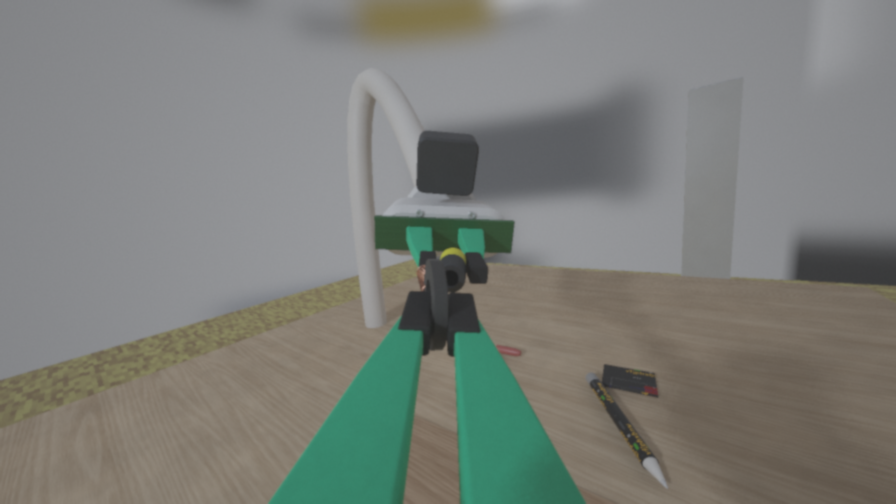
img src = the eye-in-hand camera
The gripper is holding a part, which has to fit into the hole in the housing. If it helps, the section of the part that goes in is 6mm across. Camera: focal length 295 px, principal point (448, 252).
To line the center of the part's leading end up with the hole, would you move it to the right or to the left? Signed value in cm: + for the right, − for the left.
1.05
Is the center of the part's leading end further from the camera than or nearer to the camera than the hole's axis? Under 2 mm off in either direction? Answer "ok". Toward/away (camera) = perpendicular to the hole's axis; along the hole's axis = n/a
ok
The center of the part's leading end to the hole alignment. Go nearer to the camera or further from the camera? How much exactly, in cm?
0.10 cm further
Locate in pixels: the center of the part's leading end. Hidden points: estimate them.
(424, 272)
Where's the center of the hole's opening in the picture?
(450, 278)
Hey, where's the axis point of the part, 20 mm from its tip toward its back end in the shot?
(430, 292)
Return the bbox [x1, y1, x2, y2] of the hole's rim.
[442, 271, 458, 286]
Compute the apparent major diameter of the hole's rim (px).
17
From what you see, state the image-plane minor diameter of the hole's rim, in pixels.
16
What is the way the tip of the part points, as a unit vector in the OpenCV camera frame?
[-0.19, -0.26, 0.95]
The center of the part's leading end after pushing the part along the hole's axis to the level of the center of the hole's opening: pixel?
(425, 269)
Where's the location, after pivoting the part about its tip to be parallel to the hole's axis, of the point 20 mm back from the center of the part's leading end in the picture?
(415, 293)
